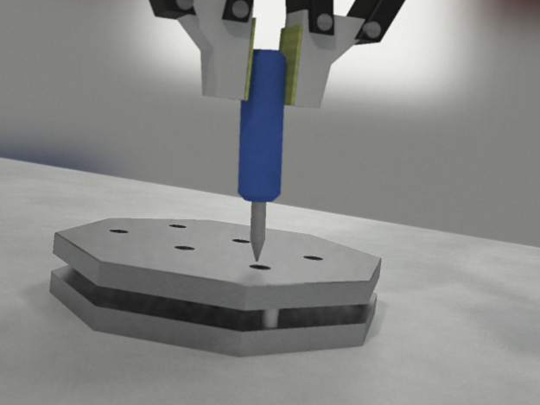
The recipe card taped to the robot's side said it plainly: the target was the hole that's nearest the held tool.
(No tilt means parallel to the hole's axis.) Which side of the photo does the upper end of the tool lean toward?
The left.
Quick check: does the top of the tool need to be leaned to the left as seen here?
No.
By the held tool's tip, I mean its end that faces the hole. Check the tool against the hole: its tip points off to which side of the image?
Right
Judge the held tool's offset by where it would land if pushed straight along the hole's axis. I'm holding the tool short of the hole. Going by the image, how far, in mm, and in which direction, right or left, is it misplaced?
1.2 mm, left
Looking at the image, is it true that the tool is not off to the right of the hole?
Yes
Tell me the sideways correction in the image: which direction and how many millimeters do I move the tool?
Right, 1.2 mm
